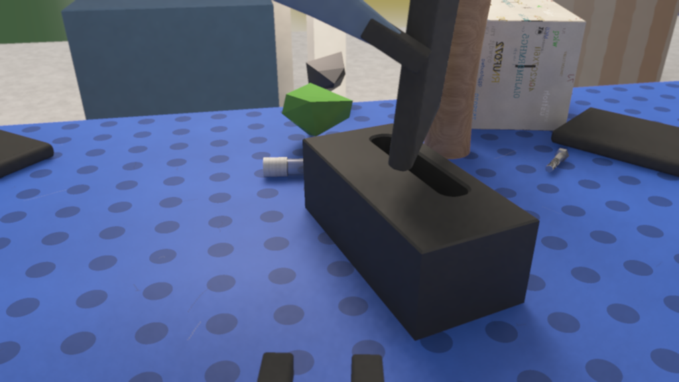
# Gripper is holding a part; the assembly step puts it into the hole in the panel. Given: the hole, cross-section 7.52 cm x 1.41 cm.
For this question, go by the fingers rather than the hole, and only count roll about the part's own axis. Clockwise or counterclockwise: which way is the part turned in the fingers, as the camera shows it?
clockwise
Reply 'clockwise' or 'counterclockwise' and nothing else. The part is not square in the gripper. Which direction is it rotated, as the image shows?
clockwise
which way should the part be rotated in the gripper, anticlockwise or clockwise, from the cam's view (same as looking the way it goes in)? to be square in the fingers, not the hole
anticlockwise
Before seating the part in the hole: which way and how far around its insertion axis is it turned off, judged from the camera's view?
clockwise 44°
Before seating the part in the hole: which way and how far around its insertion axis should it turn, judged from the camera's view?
counterclockwise 44°
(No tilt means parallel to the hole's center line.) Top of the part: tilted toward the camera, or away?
Toward
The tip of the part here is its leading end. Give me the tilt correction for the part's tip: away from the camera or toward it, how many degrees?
Toward the camera, 7°
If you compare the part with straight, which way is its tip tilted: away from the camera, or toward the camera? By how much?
Away from the camera, 7 degrees
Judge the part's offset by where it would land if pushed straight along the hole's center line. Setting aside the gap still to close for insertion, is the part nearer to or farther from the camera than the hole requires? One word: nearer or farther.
nearer
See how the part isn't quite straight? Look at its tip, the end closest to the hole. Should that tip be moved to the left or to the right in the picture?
Right
